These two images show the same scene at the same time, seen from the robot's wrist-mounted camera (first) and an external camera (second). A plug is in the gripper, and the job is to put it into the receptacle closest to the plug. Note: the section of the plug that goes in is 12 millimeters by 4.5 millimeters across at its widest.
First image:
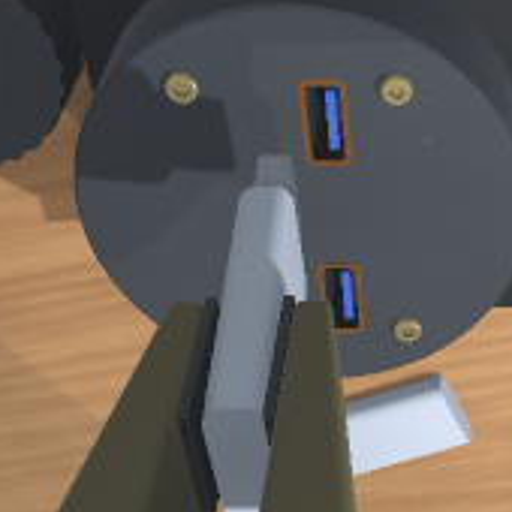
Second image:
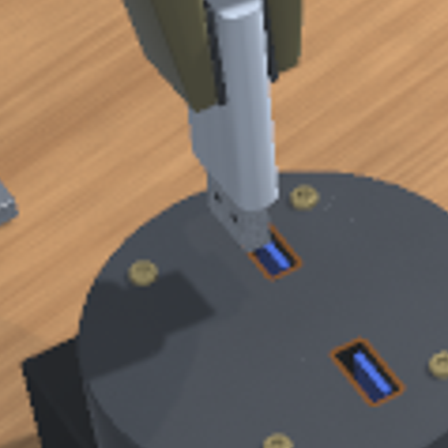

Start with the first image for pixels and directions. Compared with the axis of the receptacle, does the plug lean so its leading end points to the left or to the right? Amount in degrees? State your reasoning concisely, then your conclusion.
Leading end at [280, 190]
50 mm back along its center line: [247, 447]
If it were straight, that would be at [229, 443]
The difference has a component of 18.5 px to the right
At about 9.18 px/mm, that's 18.5 / 9.18 = 2.0 mm
Its tail end leans asin(2.0 / 50) = 2° that way, so its leading end points to the left
Answer: left, 2°
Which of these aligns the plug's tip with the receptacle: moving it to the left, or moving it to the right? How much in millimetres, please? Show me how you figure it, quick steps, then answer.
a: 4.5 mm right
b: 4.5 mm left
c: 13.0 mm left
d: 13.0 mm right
Leading end at [280, 190], receptacle at [325, 123]
Gap along the axis ≈ 11.7 mm
Pushed straight in, it lands at [289, 145]
Its miss has a component of 31.4 px to the left
Scale that way ≈ 6.93 px/mm
Offset = 31.4 / 6.93 = 4.5 mm
Answer: a
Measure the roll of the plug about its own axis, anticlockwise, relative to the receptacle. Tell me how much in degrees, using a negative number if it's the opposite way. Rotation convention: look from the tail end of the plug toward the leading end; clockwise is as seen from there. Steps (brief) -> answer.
Across its leading end, its midline runs from [264, 190] to [296, 189]
Matched to the receptacle, that would run from [264, 190] to [296, 190]
So it's rolled about 2° anticlockwise
Answer: 2
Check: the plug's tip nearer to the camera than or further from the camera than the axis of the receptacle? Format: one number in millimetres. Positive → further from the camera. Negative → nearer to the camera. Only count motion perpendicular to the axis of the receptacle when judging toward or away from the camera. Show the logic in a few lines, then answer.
The first image: leading end at [280, 190], receptacle at [325, 123]
The second image: leading end at [240, 226], receptacle at [266, 247]
Let g be the gap along the axis, d the offset away from the first image's camera, and s the offset to the right in the first image
s ≈ -4.5 mm
In the first image it looks 10.3 mm out along the axis: 0.52 g + 0.85 d + 0.02 s = 10.3
In the second image it looks 4.0 mm out along the axis: 0.69 g - 0.72 d + 0.12 s = 4.0
Solving: g = 11.8 mm, d = 5.0 mm
Answer: 5.0
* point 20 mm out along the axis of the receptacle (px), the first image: [312, 201]
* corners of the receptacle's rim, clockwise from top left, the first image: [304, 84], [339, 85], [346, 160], [311, 160]
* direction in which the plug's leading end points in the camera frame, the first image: [-0.07, -0.68, 0.73]
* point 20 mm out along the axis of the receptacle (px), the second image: [253, 162]
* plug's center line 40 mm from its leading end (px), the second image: [222, 43]
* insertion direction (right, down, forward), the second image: [0.01, 0.64, 0.77]
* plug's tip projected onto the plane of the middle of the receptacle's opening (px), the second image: [248, 275]
